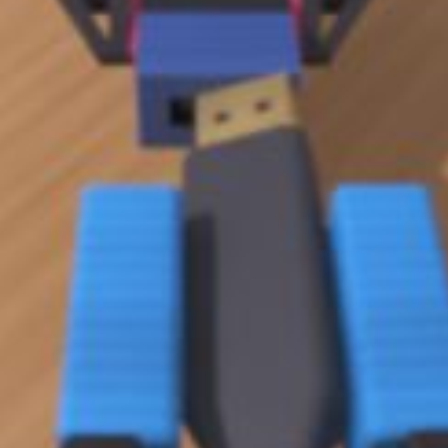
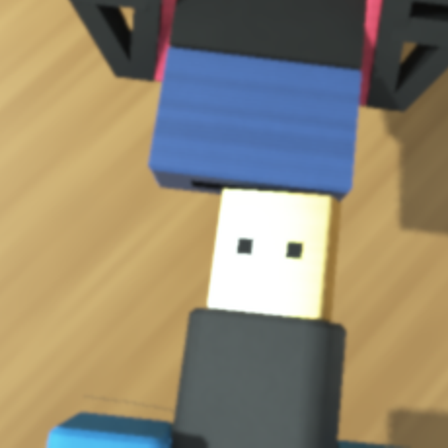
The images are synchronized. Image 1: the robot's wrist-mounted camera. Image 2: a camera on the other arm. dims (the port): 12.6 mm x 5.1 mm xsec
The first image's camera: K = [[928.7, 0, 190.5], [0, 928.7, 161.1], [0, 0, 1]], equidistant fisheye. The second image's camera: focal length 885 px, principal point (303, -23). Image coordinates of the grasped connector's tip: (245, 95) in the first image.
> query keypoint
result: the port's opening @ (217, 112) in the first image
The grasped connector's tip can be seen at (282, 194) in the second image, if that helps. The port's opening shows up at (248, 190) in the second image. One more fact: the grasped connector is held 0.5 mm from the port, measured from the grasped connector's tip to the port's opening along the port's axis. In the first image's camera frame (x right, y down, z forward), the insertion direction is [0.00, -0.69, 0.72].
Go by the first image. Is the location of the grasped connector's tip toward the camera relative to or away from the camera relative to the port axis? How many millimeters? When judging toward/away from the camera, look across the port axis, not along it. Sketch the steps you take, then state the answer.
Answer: The first image: tip at (245, 95), port at (217, 112)
The second image: tip at (282, 194), port at (248, 190)
Let g be the gap along the axis, d the offset away from the first image's camera, and s the offset to the right in the first image
s ≈ 3.8 mm
In the first image it looks -2.1 mm out along the axis: 0.66 g + 0.75 d - 0.02 s = -2.1
In the second image it looks 0.1 mm out along the axis: 0.99 g + 0.14 d - 0.01 s = 0.1
Solving: g = 0.6 mm, d = -3.2 mm
Final answer: toward, 3.2 mm
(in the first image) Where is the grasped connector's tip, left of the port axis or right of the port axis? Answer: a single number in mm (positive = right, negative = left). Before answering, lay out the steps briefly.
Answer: Tip at (245, 95), port at (217, 112)
Gap along the axis ≈ 0.5 mm
Pushed straight in, it lands at (245, 93)
Its miss has a component of 29.6 px right
Scale that way ≈ 7.75 px/mm
Offset = 29.6 / 7.75 = 3.8 mm
Final answer: 3.8
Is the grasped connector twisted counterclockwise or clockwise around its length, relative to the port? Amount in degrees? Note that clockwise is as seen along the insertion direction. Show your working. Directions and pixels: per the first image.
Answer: Across its tip, its midline runs from (201, 108) to (290, 83)
Matched to the port, that would run from (198, 95) to (292, 95)
So it's rolled about 20° counterclockwise
Final answer: counterclockwise, 20°
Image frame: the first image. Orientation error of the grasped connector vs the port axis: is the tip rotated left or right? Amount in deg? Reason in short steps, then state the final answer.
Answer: Tip at (245, 95)
30 mm back along its center line: (257, 279)
If it were straight, that would be at (257, 280)
The difference has a component of 0.0 px left
At about 9.56 px/mm, that's 0.0 / 9.56 = 0.0 mm
Its rear end leans asin(0.0 / 30) = 0° that way
Final answer: 0°
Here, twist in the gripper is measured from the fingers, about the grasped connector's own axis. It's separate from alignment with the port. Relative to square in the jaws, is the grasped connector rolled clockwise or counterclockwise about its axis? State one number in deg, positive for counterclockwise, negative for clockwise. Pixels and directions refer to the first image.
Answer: 20
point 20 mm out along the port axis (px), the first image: (220, 227)
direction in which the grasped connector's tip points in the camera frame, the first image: [0.00, -0.69, 0.72]
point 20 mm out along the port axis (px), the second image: (223, 391)
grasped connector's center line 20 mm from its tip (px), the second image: (259, 403)
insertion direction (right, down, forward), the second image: [0.10, -0.92, 0.37]
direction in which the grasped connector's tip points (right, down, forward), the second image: [0.10, -0.92, 0.37]
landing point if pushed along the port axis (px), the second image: (283, 189)
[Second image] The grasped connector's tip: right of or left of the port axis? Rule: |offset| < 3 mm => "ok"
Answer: right
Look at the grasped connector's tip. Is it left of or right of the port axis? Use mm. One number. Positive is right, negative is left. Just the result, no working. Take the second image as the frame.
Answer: 3.7
